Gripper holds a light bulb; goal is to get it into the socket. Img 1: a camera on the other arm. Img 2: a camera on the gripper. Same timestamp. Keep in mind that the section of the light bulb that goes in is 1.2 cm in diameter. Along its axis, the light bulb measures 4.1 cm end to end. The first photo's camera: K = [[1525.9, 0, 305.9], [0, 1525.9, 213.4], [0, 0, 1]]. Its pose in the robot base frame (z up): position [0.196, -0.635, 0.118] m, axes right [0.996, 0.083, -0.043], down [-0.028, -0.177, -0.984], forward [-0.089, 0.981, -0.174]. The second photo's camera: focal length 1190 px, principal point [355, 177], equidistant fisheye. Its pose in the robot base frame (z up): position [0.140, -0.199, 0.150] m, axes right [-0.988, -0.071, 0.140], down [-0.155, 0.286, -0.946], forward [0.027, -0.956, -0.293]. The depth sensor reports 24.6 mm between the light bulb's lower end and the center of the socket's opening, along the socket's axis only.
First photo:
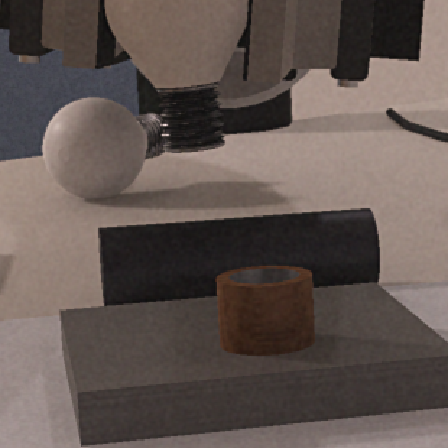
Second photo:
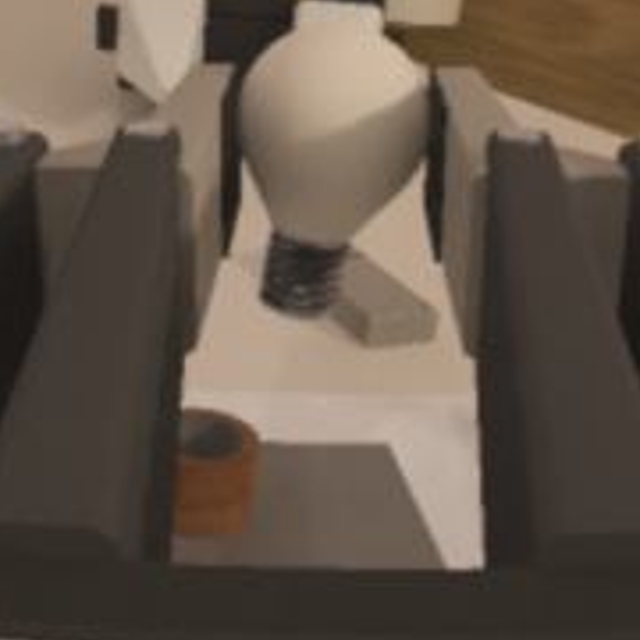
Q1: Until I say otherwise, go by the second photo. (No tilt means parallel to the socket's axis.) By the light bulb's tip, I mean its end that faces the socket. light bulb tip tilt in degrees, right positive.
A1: -3.4

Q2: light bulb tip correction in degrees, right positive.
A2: 3.4

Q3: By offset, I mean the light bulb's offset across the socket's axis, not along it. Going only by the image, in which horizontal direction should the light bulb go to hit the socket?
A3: Leftward

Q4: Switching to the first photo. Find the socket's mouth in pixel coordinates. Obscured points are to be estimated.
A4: [264, 275]

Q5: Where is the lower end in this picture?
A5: [195, 148]

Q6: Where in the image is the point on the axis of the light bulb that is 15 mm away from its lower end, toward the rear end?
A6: [185, 67]

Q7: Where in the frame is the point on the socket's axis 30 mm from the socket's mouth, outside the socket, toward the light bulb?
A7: [256, 117]

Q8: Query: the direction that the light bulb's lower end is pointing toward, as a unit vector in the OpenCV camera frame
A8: [0.10, 0.98, 0.17]

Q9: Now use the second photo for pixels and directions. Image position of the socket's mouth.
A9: [201, 436]

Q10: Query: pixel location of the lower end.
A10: [296, 303]

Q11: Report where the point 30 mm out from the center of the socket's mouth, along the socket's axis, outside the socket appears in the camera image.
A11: [220, 255]

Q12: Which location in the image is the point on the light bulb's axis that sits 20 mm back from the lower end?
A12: [323, 173]

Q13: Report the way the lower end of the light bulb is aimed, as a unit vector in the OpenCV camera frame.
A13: [-0.20, 0.94, 0.29]

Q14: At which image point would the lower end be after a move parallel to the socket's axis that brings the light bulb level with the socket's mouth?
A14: [277, 449]

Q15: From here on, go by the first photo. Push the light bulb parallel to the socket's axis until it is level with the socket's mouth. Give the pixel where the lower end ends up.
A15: [202, 277]

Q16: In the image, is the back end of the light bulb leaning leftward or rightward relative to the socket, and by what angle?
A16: Leftward, 3.4°

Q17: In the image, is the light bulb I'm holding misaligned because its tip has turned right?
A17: Yes
